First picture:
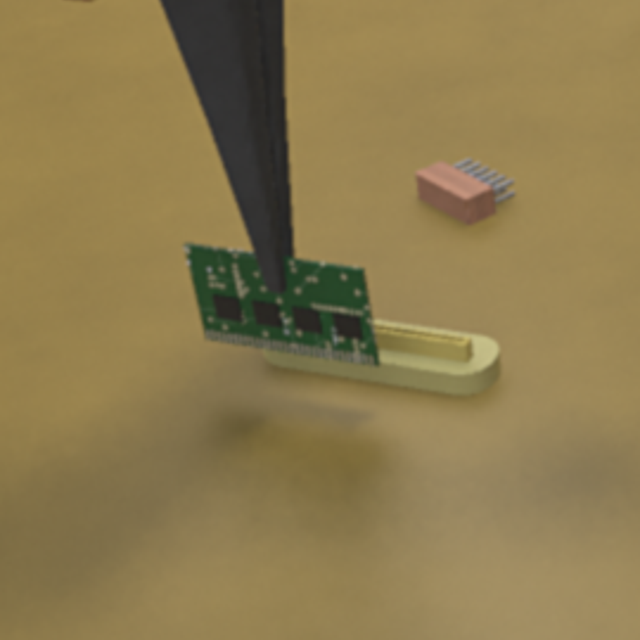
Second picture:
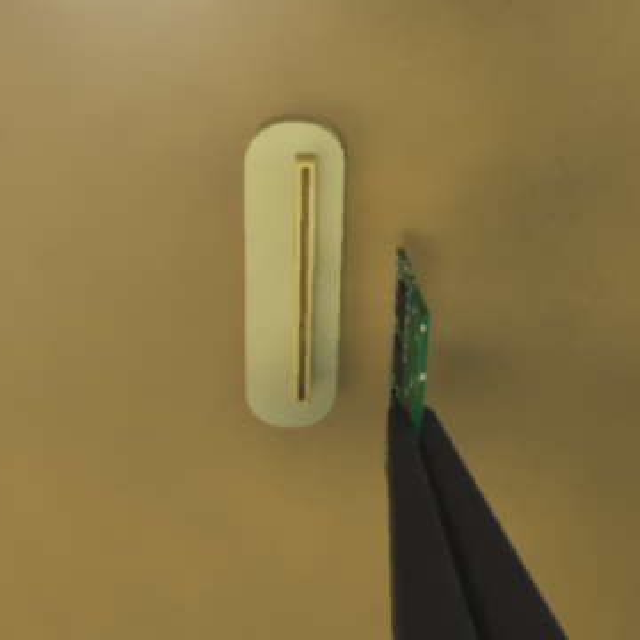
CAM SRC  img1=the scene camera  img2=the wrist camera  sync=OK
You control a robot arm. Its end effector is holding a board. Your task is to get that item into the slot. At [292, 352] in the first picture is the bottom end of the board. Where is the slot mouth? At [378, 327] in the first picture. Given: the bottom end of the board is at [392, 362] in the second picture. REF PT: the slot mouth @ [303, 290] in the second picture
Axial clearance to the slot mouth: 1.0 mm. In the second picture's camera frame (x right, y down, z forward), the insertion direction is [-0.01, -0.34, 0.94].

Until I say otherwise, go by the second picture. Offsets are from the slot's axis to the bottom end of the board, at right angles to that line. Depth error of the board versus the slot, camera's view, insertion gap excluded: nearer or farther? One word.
farther
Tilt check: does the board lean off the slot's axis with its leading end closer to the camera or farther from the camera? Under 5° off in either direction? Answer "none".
none
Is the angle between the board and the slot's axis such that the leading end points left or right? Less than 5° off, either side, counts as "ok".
ok
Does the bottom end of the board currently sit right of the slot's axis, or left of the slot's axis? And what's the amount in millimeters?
right, 18 mm
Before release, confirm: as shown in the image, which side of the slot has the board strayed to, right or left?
Right
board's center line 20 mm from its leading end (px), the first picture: [281, 298]
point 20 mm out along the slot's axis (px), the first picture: [369, 273]
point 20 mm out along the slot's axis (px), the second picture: [307, 329]
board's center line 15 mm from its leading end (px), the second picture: [401, 395]
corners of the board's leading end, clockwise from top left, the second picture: [396, 251], [403, 251], [389, 462], [383, 462]
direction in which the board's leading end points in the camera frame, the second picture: [-0.01, -0.34, 0.94]
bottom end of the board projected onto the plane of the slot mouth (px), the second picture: [392, 360]
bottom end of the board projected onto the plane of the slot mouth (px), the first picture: [292, 355]
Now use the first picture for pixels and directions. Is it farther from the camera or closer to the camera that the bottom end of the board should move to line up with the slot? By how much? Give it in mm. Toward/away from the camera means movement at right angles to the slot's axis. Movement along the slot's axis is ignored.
farther, 9 mm
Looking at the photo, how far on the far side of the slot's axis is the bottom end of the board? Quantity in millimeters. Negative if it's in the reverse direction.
-9
